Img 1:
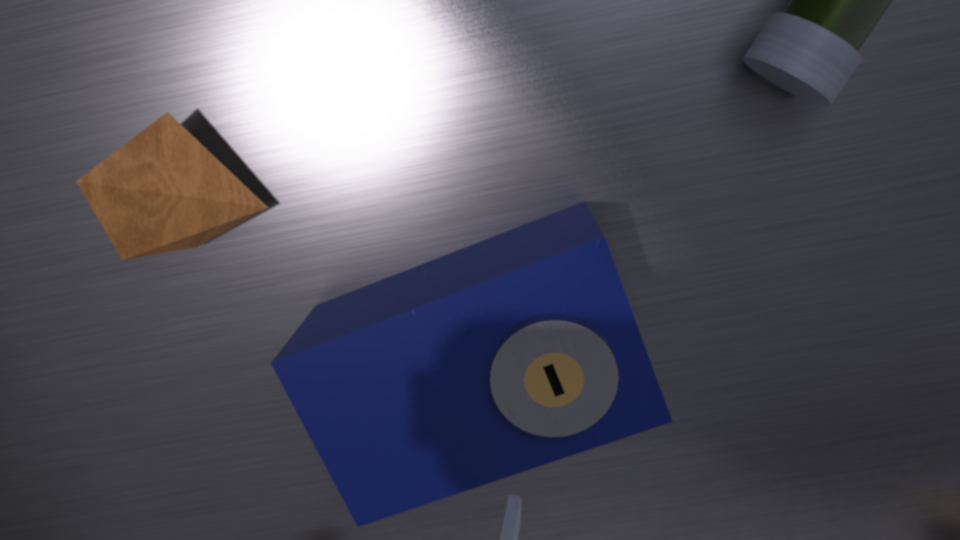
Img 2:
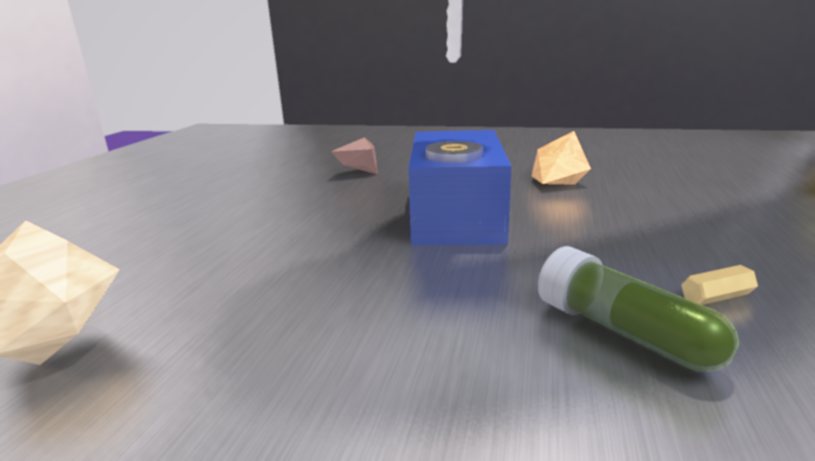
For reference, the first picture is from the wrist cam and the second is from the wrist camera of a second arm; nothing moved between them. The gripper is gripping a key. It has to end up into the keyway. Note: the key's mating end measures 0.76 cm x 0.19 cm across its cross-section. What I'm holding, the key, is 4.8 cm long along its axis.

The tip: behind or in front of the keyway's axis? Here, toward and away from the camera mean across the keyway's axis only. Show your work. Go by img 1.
Img 1: tip at (515, 503), keyway at (554, 380)
Img 2: tip at (452, 62), keyway at (454, 147)
Let g be the gap along the axis, d the offset away from img 1's camera, and s the offset to the right in img 1
s ≈ -9.6 mm
In img 1 it looks 20.1 mm out along the axis: 0.44 g + 0.9 d + 0.06 s = 20.1
In img 2 it looks 41.9 mm out along the axis: 0.97 g + 0.06 d - 0.22 s = 41.9
Solving: g = 40.8 mm, d = 3.0 mm
Answer: behind
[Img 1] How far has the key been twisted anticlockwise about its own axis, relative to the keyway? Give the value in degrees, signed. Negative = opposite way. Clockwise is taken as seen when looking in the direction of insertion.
-22
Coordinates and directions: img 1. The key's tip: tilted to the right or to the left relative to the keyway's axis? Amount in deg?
7 degrees right
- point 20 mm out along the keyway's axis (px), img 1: (560, 424)
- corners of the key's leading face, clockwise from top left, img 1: (510, 497), (521, 498), (521, 509), (510, 508)
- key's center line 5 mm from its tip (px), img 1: (512, 522)
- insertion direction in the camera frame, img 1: [0.03, -0.29, 0.96]
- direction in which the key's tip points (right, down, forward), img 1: [0.15, -0.29, 0.94]
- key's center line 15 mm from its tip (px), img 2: (453, 29)
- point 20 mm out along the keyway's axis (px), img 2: (454, 107)
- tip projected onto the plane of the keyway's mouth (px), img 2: (452, 142)
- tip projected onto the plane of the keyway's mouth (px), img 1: (513, 396)
